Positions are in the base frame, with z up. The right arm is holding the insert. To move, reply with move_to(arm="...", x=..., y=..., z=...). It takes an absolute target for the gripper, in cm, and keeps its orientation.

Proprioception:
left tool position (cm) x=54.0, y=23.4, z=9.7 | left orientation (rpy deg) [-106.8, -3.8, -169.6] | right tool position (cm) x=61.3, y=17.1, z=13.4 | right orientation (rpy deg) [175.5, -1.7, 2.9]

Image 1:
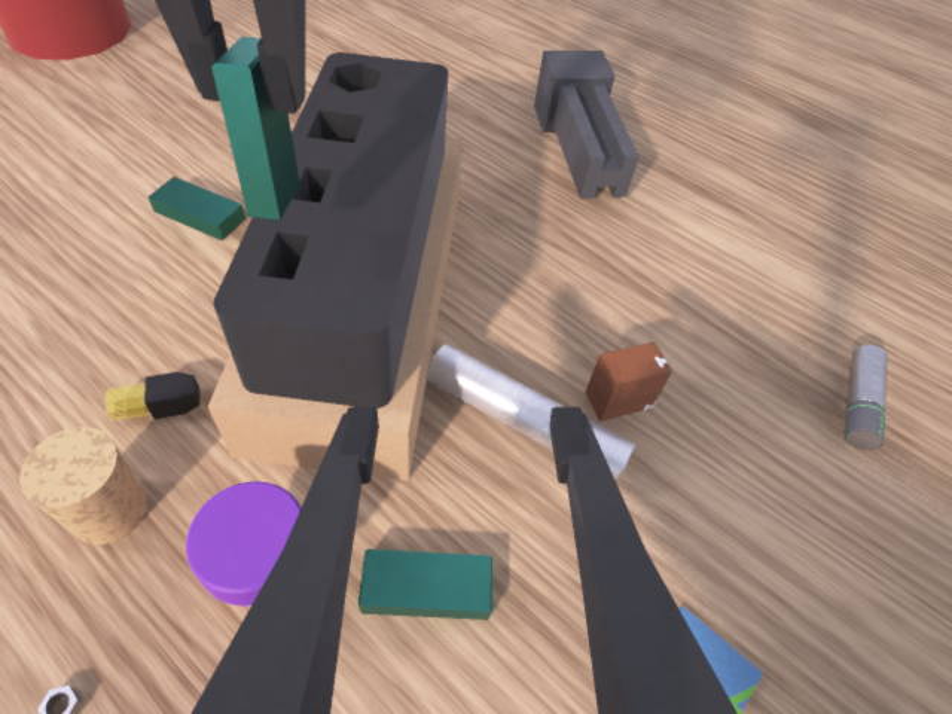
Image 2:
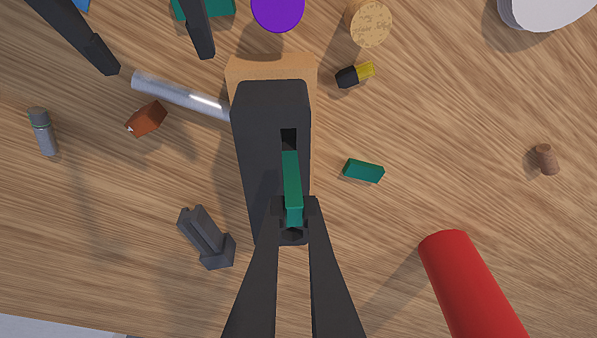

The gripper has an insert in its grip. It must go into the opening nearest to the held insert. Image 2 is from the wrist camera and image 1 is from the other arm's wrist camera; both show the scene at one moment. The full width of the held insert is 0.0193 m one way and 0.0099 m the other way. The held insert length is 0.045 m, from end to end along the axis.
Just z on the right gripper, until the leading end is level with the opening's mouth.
move_to(arm="right", x=61.3, y=17.1, z=11.3)
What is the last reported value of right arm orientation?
[175.5, -1.7, 2.9]
